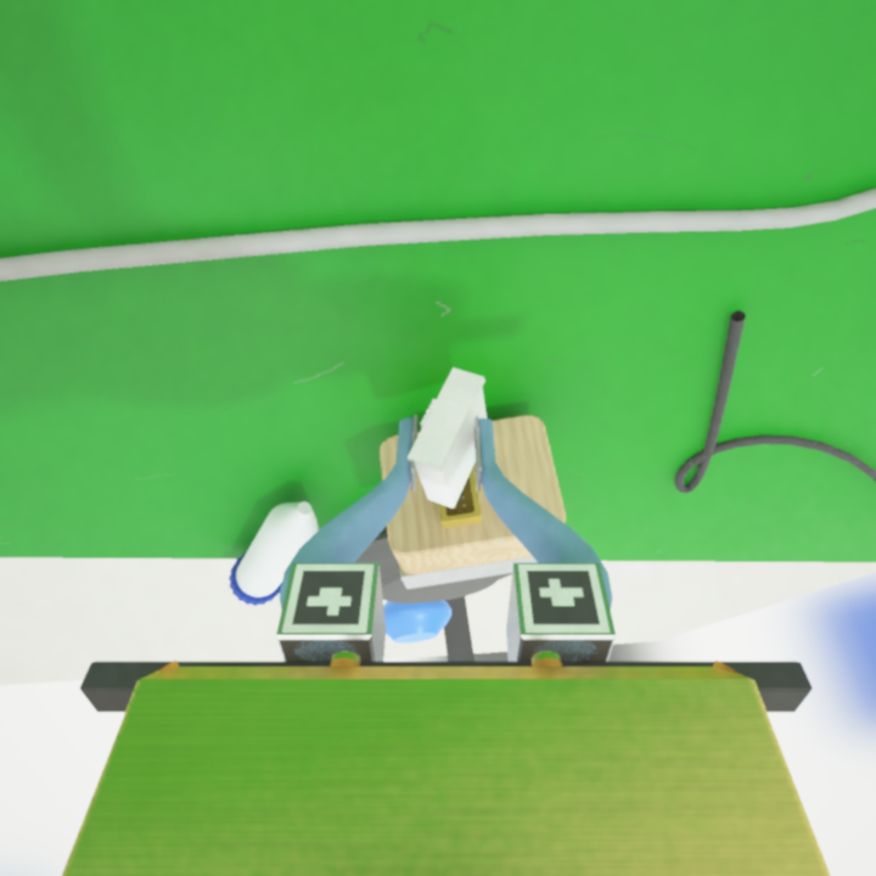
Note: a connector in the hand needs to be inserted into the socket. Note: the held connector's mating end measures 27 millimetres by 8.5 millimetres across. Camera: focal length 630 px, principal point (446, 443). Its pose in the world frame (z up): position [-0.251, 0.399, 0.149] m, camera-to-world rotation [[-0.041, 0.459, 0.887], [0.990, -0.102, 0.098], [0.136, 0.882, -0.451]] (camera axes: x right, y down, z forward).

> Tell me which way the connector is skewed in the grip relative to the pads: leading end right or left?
right
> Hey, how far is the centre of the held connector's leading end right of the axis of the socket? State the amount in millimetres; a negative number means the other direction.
+1.8
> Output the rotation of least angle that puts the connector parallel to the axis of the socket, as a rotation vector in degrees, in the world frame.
[0, 2, -3]
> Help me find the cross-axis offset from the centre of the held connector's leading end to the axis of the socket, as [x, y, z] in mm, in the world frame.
[0.2, -1.8, -5.4]
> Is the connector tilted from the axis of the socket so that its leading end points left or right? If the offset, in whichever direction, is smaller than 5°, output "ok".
ok
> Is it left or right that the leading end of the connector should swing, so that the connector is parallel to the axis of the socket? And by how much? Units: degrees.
left, 3°
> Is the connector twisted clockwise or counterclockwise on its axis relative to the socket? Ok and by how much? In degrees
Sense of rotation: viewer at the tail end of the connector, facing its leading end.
clockwise, 32°
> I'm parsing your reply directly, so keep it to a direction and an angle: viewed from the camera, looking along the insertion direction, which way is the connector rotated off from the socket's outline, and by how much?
clockwise 32°
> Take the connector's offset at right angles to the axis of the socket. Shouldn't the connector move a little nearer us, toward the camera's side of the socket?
No
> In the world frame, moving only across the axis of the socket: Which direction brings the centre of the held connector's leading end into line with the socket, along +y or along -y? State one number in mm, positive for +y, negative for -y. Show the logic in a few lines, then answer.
Move right ≈ -1.8 mm, along [-0.12, 0.99, 0.00]
Move farther from the camera ≈ 5.4 mm, along [0.00, 0.00, -1.00]
y: -1.8 × 0.99 + 5.4 × 0.0 = -1.8 mm
Answer: -1.8
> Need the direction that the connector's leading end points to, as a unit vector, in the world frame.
[0.99, 0.16, 0.03]
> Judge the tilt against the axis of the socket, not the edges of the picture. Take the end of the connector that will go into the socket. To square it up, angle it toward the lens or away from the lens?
Away from the lens
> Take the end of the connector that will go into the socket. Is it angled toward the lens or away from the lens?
Toward the lens
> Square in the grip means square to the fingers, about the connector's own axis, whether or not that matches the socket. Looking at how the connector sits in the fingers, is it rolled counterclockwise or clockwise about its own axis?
clockwise
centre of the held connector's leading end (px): (458, 464)
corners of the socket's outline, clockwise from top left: (435, 439), (462, 435), (475, 512), (446, 516)
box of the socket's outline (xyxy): [435, 435, 475, 516]
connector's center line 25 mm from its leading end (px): (448, 422)
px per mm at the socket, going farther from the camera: 2.8
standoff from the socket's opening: 19.5 mm
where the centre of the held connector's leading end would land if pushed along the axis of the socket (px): (462, 489)
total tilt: 3°
